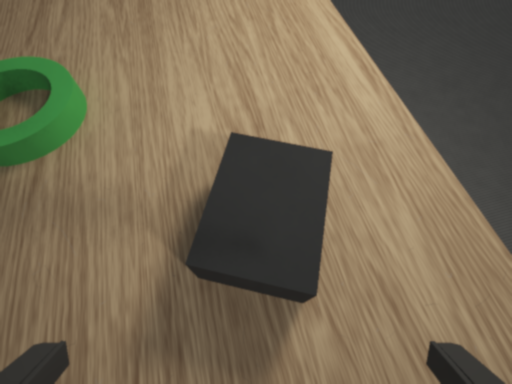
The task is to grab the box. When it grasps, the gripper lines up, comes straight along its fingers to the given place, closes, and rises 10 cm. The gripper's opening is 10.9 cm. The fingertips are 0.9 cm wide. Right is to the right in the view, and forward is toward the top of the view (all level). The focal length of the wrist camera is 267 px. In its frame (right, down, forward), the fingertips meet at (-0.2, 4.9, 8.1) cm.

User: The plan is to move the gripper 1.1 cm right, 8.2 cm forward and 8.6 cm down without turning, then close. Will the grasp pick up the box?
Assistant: Yes
